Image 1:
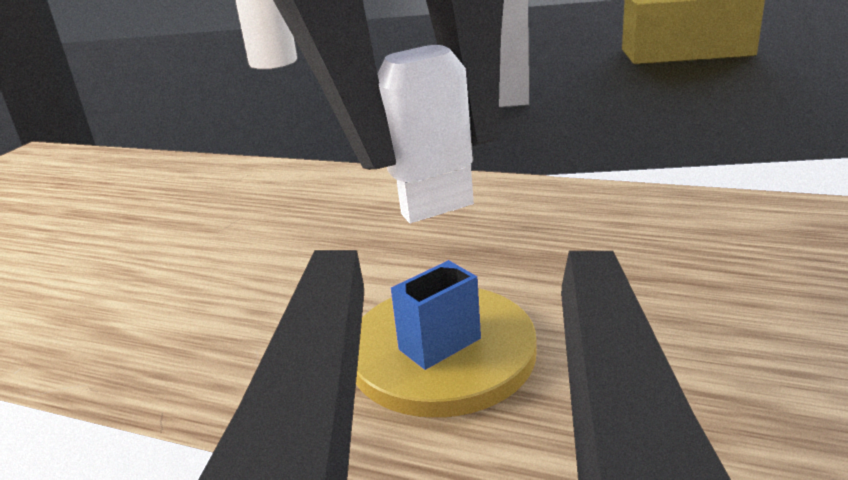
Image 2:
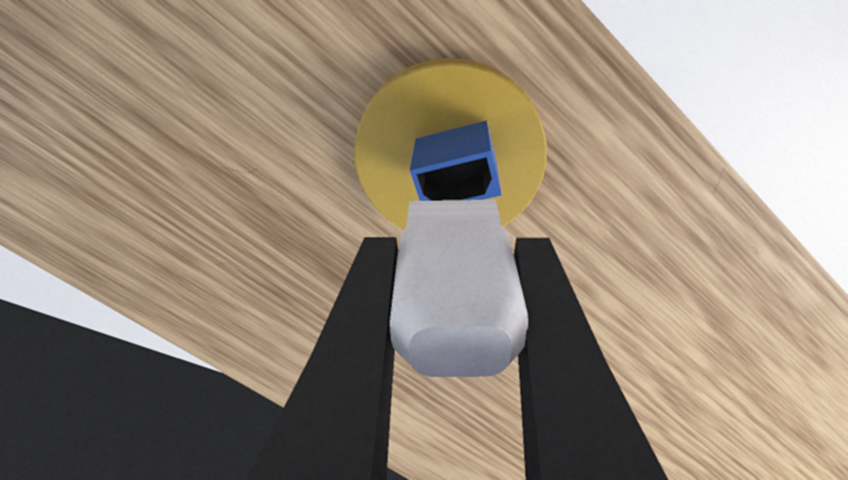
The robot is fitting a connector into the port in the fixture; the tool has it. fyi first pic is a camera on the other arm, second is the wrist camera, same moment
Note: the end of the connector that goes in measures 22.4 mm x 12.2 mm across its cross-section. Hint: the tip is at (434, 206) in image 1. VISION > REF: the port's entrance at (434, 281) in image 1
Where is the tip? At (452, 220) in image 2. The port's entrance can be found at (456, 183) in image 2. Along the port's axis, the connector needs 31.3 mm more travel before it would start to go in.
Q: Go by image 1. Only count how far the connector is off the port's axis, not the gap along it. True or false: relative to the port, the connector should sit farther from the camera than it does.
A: True
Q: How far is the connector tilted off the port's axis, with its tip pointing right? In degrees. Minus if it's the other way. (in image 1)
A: +1
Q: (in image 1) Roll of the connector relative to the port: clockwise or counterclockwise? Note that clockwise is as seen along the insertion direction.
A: clockwise
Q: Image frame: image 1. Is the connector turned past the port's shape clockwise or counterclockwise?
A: clockwise
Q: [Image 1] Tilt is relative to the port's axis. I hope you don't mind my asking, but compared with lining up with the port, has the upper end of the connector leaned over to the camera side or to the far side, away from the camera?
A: Camera side
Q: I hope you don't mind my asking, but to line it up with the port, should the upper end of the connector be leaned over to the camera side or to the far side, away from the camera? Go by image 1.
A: Far side
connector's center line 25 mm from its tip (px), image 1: (426, 135)
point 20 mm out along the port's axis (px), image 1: (429, 232)
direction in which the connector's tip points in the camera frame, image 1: [0.11, 0.85, 0.52]
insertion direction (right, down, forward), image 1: [0.09, 0.87, 0.48]
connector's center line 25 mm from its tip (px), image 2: (455, 274)
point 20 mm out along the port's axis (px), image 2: (455, 214)
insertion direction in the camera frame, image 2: [0.05, -0.52, 0.85]
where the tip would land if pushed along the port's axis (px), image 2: (453, 170)
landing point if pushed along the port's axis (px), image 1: (441, 287)
